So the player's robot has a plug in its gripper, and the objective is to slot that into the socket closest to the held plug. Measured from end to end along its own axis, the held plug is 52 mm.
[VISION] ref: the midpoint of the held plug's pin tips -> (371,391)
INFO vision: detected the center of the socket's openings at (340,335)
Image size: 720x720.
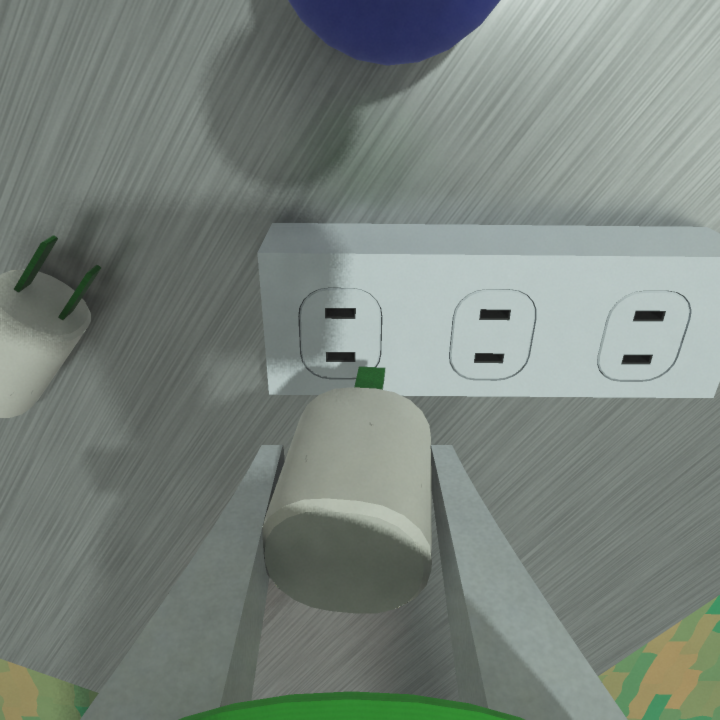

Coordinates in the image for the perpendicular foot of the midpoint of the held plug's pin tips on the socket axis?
(338,364)
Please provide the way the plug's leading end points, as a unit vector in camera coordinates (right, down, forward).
[0.11, -0.47, 0.88]
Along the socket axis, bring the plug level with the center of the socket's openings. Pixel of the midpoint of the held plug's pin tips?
(370,361)
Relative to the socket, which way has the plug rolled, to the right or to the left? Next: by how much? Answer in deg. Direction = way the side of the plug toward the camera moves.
0.5° left
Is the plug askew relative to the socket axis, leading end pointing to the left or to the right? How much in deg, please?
6.1° right
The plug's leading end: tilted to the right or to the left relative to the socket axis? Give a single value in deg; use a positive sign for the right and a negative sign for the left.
6.1
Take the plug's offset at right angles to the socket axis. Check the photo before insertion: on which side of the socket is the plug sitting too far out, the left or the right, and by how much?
The right, 8 mm
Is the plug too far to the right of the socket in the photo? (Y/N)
Y
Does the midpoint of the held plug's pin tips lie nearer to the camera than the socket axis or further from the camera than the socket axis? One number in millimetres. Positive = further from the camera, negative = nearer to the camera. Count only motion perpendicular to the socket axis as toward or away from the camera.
7
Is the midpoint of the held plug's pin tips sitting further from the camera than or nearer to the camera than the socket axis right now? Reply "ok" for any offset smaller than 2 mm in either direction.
Further
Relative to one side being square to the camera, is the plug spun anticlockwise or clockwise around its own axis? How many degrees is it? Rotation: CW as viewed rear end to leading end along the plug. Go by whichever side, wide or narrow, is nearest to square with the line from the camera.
7.4° anticlockwise
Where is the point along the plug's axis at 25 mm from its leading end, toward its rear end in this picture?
(361,456)
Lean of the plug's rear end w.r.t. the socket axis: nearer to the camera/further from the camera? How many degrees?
0.5° nearer
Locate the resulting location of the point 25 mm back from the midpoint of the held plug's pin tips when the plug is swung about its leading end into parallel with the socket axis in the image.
(374,458)
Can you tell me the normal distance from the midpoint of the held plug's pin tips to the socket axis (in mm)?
11
